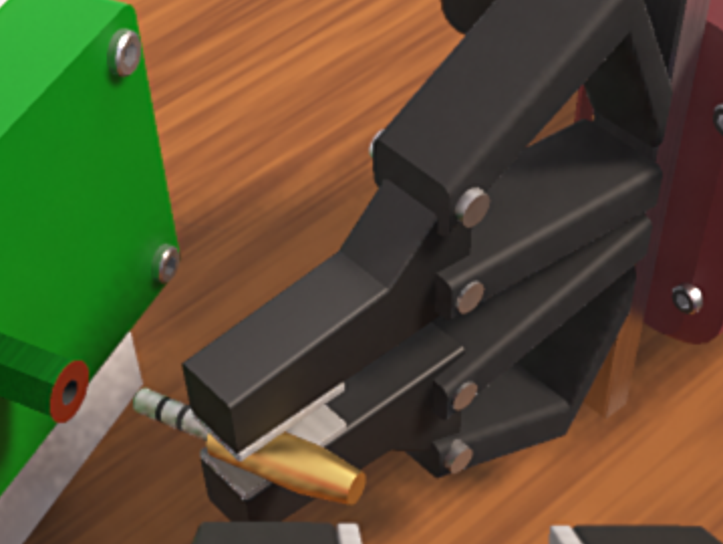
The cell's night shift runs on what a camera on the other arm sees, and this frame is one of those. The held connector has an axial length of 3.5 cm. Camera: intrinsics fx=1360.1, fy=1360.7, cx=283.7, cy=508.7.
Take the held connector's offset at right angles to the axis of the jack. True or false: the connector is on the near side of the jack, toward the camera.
True

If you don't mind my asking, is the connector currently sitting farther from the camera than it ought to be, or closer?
closer

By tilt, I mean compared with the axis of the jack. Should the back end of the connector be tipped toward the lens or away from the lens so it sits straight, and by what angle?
Away from the lens, 7°

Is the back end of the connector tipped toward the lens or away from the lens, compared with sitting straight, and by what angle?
Toward the lens, 7°

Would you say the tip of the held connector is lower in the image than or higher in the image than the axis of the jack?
higher

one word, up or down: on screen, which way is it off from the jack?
up

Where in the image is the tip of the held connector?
[138, 399]

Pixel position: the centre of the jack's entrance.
[69, 392]

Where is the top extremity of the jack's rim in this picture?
[74, 379]

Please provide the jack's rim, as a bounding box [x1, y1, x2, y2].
[61, 379, 77, 404]

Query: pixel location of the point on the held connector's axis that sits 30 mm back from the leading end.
[323, 475]

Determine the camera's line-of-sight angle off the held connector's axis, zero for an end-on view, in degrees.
57°

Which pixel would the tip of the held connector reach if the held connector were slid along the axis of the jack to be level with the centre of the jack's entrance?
[69, 372]

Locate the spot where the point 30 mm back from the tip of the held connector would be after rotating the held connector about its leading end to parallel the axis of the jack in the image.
[334, 474]

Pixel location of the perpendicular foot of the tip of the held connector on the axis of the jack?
[138, 418]
